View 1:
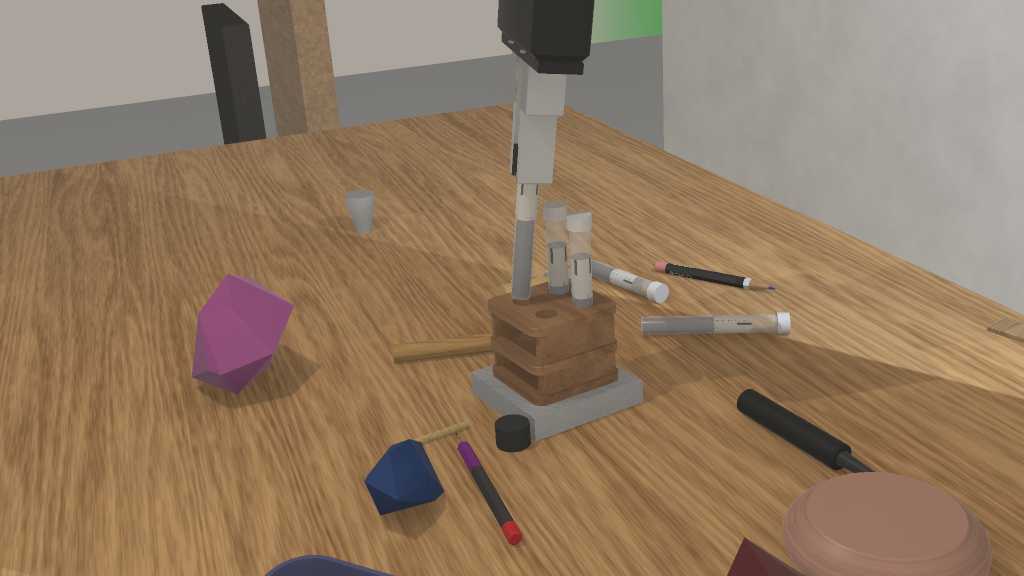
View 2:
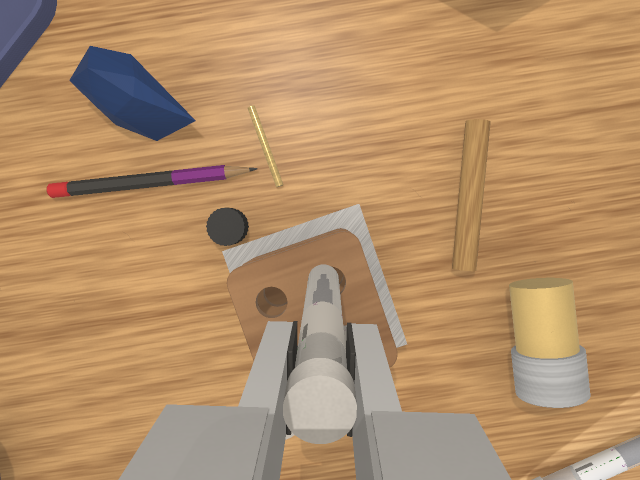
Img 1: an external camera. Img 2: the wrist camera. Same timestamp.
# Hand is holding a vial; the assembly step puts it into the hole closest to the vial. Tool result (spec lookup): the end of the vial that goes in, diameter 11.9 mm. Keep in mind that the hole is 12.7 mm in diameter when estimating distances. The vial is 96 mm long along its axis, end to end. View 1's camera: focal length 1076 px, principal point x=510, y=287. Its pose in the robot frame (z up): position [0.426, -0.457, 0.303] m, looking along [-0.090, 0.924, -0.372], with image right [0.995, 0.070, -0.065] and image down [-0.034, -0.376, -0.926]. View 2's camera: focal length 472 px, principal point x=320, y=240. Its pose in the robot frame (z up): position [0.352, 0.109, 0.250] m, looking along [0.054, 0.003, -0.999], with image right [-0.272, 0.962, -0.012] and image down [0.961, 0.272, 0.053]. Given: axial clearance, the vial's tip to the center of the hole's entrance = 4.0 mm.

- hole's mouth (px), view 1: x=523, y=300
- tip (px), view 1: x=520, y=296
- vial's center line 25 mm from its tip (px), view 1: x=523, y=255
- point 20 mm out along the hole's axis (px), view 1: x=521, y=268
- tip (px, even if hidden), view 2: x=323, y=278
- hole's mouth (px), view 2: x=330, y=282
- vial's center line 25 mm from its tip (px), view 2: x=322, y=297
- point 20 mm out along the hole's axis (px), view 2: x=330, y=290
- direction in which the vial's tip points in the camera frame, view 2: [0.01, -0.18, 0.98]
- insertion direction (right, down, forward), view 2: [0.01, -0.05, 1.00]
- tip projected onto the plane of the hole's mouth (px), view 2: x=323, y=277
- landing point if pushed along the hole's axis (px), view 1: x=520, y=303
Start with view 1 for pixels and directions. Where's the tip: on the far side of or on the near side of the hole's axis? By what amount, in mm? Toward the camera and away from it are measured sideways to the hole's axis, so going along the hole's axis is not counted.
2.9 mm to the near side
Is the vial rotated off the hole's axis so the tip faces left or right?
left
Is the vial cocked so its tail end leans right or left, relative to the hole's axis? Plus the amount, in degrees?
7 degrees right
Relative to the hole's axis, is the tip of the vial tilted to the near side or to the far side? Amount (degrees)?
1 degree to the near side
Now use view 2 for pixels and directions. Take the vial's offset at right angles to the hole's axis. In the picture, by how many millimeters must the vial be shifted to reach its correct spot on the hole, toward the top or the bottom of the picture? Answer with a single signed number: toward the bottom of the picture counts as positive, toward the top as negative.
+2.0 mm
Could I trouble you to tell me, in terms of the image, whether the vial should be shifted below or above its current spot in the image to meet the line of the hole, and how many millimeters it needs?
Below, 2.0 mm
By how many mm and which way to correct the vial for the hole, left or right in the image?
2.6 mm right
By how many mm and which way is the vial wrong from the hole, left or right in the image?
2.6 mm left
